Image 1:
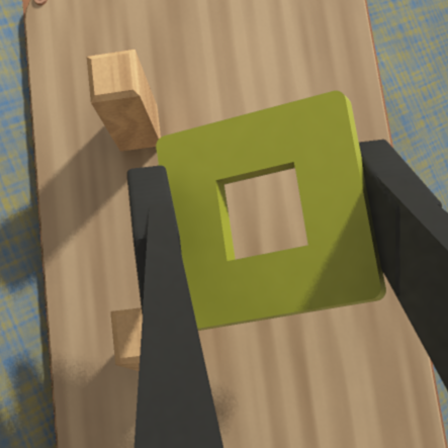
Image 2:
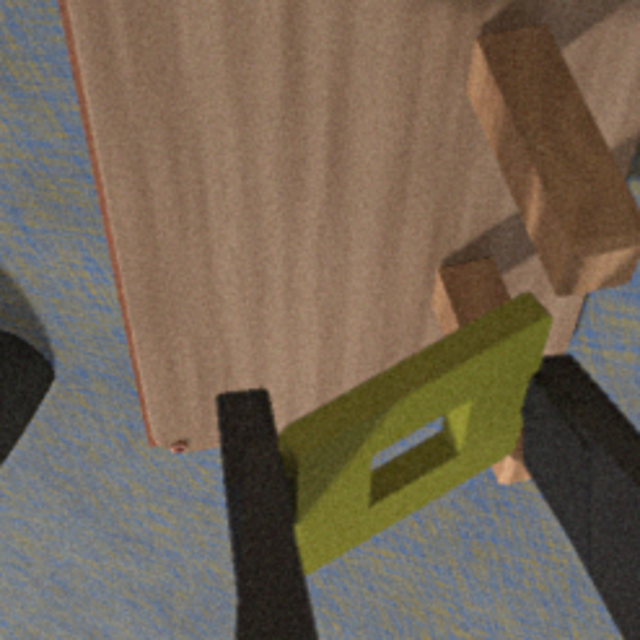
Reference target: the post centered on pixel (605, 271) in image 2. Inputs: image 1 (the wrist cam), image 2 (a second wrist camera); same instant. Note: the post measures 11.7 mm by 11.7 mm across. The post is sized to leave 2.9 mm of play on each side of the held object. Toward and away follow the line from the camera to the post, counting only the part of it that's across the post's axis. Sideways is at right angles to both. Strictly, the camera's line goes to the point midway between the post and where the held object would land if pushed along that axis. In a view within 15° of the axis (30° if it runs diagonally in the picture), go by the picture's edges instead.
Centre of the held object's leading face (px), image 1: (268, 215)
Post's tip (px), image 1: (138, 334)
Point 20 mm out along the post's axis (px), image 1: (123, 326)
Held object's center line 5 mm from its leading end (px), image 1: (260, 211)
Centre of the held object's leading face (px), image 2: (398, 430)
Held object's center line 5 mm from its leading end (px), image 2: (417, 454)
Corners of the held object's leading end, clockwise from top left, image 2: (276, 429), (533, 285), (494, 430), (282, 555)
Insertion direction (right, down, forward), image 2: [-0.22, -0.84, 0.50]
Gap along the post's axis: 7 mm
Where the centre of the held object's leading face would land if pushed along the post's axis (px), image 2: (386, 391)
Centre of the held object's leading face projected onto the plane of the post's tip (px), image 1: (268, 221)
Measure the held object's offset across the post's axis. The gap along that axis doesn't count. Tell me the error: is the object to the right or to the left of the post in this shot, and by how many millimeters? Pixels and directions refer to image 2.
To the left, 36 millimeters
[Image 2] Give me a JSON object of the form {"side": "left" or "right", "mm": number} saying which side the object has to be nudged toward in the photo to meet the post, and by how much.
{"side": "right", "mm": 36}
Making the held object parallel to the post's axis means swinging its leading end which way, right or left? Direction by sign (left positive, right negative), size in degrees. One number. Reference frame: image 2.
-17
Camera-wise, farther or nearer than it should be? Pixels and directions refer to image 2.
Farther
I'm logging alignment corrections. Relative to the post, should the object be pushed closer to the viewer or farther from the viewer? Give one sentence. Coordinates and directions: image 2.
It should be pushed closer to the viewer.
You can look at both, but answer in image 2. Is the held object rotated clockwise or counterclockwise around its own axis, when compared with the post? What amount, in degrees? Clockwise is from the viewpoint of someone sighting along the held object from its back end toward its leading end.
1° counterclockwise
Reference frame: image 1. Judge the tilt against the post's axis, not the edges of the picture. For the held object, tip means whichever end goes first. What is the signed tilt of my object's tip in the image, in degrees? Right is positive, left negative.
18°
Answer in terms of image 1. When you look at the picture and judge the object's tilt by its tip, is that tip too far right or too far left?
The tip is too far right.
